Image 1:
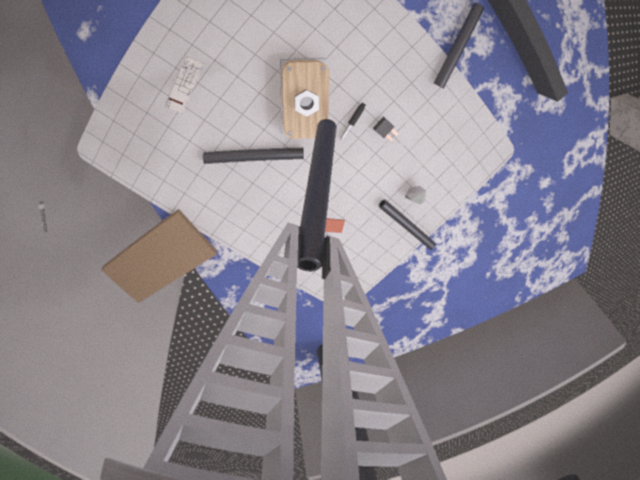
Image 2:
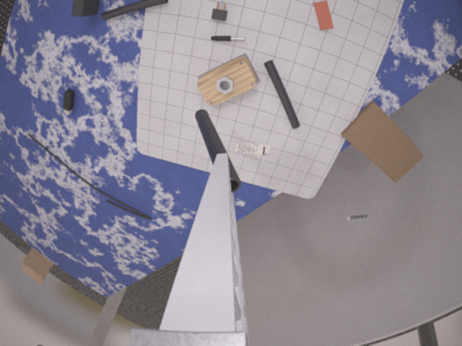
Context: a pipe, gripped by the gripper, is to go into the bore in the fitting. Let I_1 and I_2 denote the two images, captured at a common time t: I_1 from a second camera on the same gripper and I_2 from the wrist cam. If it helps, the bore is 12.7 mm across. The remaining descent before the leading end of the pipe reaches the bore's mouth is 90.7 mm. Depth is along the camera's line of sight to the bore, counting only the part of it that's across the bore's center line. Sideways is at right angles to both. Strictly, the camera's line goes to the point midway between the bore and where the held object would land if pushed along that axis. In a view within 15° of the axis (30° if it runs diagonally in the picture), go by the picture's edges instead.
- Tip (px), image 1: [326, 126]
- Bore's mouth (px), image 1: [307, 103]
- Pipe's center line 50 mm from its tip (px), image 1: [318, 184]
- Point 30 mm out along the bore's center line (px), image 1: [311, 111]
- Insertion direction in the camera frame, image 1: [-0.14, -0.57, 0.81]
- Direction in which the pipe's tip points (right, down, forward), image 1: [0.10, -0.82, 0.56]
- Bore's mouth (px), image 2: [224, 85]
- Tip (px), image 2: [201, 115]
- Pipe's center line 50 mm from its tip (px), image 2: [213, 143]
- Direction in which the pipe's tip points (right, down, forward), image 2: [-0.27, -0.61, 0.74]
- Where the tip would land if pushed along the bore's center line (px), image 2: [220, 85]
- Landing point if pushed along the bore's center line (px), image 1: [309, 97]

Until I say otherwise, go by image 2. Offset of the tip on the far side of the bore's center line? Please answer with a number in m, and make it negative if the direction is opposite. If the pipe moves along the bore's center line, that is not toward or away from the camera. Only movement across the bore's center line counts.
0.003

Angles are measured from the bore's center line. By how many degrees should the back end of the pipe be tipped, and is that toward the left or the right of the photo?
22°, toward the left.

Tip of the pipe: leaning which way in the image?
Left

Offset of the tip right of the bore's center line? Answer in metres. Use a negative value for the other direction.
-0.004

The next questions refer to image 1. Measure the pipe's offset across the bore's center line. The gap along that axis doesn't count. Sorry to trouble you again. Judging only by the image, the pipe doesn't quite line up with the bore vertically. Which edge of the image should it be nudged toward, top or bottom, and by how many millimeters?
Bottom, 5 mm

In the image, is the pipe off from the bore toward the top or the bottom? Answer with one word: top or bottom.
top
